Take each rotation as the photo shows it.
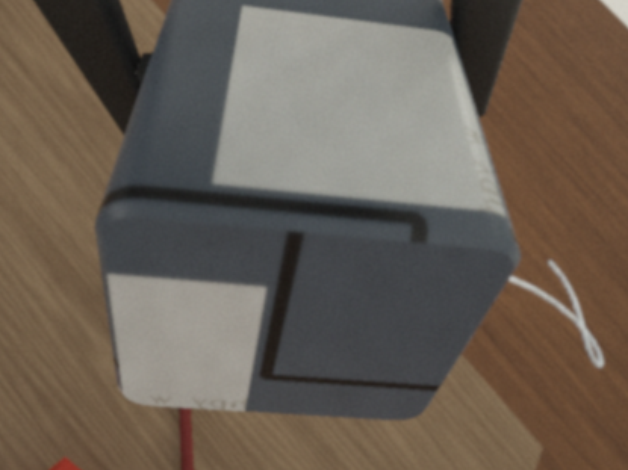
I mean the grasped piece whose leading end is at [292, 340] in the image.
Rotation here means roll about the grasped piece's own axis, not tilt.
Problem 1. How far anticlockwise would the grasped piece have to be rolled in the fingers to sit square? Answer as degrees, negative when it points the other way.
15
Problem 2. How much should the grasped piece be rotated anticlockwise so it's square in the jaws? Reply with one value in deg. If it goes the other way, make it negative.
15
